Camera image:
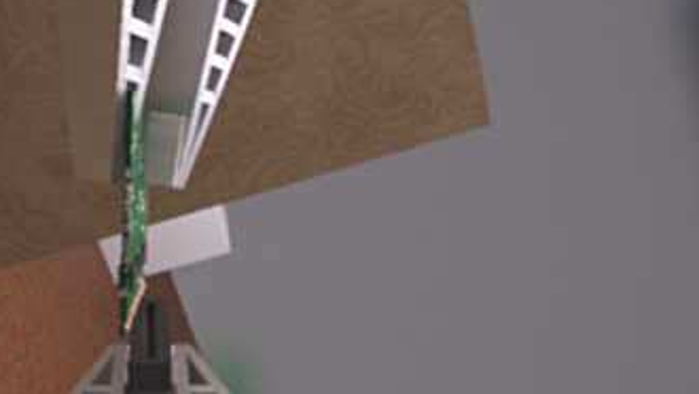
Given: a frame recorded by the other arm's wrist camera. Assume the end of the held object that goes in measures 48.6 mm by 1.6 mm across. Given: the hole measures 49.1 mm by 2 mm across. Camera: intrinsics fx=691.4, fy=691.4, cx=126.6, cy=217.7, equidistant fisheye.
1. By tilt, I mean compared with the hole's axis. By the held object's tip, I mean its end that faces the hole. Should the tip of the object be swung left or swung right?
It should be swung right.
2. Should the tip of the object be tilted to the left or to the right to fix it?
The tip should be tilted to the right.
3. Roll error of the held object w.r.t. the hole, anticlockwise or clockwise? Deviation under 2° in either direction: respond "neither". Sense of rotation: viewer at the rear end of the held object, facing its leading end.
clockwise
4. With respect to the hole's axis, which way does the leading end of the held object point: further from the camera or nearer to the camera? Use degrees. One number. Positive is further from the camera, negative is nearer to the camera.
-1
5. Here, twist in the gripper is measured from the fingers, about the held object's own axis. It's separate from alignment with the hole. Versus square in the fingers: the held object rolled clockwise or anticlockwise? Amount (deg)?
27° anticlockwise
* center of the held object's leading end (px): [133, 309]
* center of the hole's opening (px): [150, 325]
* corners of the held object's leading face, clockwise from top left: [138, 288], [144, 289], [125, 336], [118, 335]
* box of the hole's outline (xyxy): [145, 301, 154, 357]
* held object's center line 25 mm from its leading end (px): [136, 214]
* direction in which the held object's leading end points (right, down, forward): [-0.03, 0.99, 0.13]
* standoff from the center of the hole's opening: 4 mm
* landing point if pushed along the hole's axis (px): [133, 323]
